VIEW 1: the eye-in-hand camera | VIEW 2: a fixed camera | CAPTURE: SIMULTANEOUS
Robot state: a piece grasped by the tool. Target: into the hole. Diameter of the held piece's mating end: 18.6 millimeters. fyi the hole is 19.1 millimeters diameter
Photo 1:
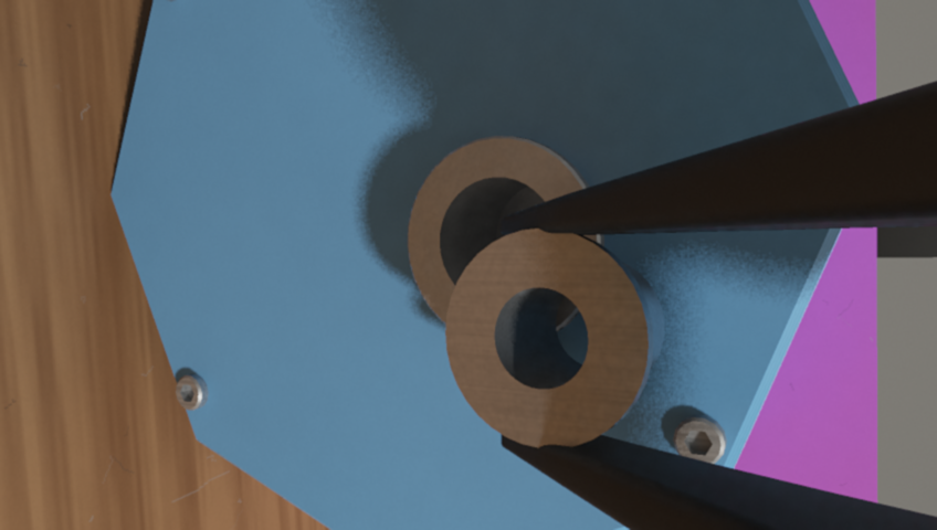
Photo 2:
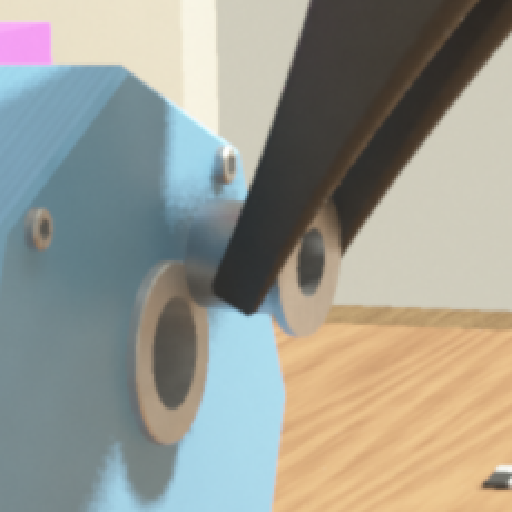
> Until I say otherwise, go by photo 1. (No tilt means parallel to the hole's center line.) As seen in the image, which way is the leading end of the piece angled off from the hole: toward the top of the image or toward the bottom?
bottom
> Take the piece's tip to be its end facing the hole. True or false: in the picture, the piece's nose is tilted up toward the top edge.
False
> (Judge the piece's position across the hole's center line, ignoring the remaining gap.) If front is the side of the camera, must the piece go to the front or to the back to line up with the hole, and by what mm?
To the back, 12.3 mm.
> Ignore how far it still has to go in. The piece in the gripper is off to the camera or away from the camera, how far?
To the camera, 12.3 mm.
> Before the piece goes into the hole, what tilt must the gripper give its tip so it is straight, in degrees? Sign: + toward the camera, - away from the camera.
-2°
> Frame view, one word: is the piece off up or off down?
down
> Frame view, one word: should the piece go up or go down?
up
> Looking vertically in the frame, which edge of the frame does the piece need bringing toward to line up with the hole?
The top edge
